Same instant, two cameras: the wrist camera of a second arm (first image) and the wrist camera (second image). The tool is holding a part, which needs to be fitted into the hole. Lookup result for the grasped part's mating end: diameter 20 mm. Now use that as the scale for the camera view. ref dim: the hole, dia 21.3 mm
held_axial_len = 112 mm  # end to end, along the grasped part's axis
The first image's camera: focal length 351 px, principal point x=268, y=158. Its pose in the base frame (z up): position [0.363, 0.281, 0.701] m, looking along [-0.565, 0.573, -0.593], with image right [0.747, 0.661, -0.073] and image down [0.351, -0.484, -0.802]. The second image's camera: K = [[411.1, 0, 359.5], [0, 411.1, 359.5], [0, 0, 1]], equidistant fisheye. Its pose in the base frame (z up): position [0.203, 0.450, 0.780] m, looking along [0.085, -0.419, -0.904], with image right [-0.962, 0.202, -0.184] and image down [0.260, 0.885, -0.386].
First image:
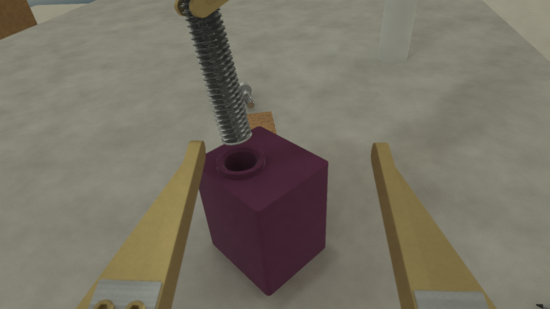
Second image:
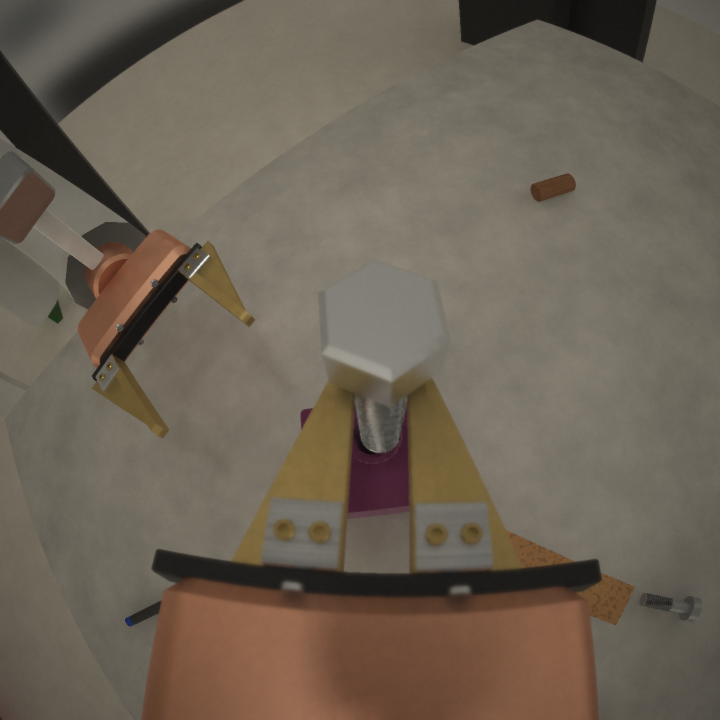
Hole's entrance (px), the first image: x=240, y=158
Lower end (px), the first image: x=236, y=138
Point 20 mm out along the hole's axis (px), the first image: x=236, y=131
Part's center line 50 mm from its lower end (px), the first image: x=215, y=59
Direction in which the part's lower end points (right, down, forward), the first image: [0.19, 0.84, 0.51]
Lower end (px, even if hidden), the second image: x=380, y=434
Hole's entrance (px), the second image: x=372, y=433
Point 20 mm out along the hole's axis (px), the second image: x=365, y=424
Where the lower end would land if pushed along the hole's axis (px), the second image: x=383, y=439
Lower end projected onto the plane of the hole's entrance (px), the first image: x=239, y=152

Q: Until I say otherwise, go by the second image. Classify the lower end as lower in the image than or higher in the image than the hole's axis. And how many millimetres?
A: Lower, 3.0 mm

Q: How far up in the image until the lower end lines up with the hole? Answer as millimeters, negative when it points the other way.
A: 3.0

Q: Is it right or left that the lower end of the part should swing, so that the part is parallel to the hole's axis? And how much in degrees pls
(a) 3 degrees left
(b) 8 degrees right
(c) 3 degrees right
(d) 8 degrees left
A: b

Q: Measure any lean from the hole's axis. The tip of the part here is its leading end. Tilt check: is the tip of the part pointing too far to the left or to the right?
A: left

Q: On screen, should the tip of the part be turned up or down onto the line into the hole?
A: up

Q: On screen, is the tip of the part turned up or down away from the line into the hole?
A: down
